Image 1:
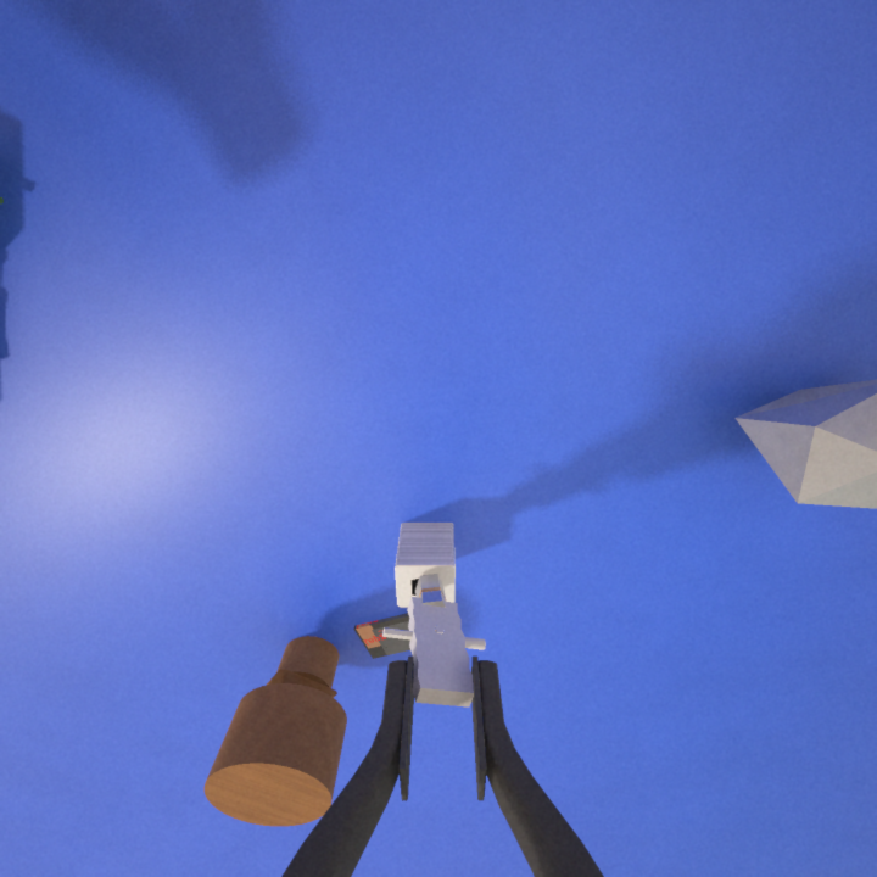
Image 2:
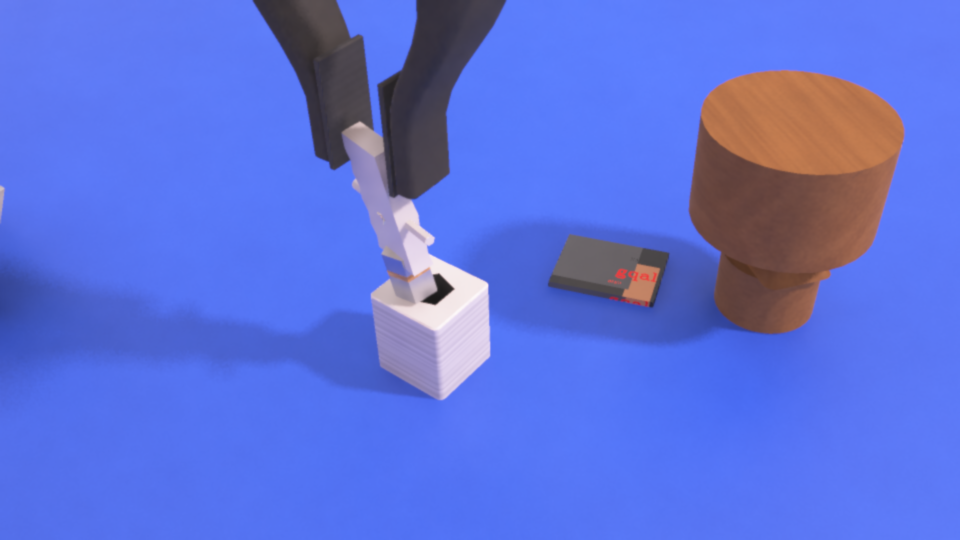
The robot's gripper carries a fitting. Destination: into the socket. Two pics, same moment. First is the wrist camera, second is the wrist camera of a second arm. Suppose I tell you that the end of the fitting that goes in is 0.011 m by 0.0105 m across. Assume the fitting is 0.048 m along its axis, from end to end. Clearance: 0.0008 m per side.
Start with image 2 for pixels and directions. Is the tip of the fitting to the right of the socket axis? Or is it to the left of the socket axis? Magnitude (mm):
Left, 3.2 mm

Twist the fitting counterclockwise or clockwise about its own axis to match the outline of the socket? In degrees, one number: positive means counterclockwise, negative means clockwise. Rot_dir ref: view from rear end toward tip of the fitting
16

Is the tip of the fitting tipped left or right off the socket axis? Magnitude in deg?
Right, 10°

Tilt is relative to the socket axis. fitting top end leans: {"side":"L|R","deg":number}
{"side":"L","deg":10}

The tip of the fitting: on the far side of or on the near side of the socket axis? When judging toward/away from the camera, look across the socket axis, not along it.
Near side

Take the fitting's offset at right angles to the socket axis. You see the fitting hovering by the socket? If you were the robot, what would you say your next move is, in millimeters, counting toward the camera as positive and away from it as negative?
-1.1 mm
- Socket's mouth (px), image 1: (425, 587)
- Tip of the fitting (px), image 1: (429, 584)
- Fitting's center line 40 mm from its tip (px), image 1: (442, 673)
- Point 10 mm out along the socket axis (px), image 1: (424, 608)
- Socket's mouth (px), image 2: (429, 288)
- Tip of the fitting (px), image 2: (417, 289)
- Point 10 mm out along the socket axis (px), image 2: (427, 259)
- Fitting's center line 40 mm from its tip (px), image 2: (376, 166)
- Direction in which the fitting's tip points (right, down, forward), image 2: [0.20, 0.74, 0.65]
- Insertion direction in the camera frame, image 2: [0.03, 0.76, 0.65]
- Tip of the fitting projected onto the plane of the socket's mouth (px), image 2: (417, 292)
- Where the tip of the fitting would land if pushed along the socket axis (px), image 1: (429, 581)
